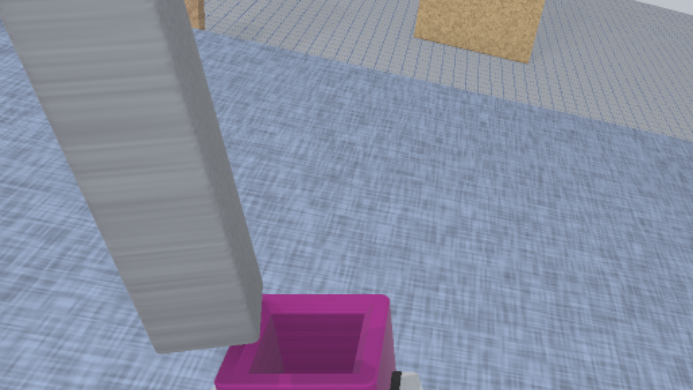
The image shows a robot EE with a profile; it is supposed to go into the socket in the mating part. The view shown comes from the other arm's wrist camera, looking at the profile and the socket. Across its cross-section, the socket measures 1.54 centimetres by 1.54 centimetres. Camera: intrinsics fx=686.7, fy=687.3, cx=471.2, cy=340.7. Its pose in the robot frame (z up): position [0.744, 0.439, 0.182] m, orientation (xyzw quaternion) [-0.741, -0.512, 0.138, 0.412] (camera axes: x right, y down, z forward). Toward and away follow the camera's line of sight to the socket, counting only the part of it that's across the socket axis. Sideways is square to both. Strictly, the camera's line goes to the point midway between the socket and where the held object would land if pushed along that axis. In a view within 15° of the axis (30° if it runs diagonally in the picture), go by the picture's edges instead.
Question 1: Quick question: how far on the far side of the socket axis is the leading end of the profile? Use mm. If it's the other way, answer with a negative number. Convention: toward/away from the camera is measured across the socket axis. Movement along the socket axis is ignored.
+7.2

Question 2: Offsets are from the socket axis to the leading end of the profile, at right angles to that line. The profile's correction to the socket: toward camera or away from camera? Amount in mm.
Toward camera, 7.2 mm.

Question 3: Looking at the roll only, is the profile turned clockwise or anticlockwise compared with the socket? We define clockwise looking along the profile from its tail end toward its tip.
anticlockwise

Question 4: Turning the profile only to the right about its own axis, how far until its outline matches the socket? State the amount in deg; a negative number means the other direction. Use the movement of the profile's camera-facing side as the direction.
-10

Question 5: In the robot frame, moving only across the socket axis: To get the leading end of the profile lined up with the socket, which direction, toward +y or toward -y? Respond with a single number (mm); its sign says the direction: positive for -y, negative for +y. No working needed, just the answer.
-12.1

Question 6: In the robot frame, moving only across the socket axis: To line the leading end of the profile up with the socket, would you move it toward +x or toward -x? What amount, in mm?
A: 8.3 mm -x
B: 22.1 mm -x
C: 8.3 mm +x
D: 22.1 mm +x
C

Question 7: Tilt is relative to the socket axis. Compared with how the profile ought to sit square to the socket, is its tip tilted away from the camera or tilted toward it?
Away from the camera

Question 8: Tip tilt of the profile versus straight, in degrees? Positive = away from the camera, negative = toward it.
+6°

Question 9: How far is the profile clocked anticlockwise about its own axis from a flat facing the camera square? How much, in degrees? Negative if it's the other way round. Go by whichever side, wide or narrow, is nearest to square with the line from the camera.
-17

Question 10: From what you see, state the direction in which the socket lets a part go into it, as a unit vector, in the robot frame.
[0.12, 0.18, -0.98]

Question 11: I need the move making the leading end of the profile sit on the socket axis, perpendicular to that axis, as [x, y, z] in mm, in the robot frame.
[8.3, 12.1, 3.3]

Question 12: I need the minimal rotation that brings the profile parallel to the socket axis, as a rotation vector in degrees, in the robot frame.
[-3, -6, -1]
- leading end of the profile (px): [211, 314]
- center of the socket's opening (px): [308, 335]
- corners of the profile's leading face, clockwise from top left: [168, 289], [263, 278], [259, 342], [154, 355]
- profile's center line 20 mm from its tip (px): [172, 204]
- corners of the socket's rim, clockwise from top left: [270, 306], [363, 306], [350, 367], [245, 367]
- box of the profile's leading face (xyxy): [154, 278, 263, 355]
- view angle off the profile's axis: 51°
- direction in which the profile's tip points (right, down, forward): [0.00, 0.71, 0.71]
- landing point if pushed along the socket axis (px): [215, 327]
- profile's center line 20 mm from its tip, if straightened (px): [177, 196]
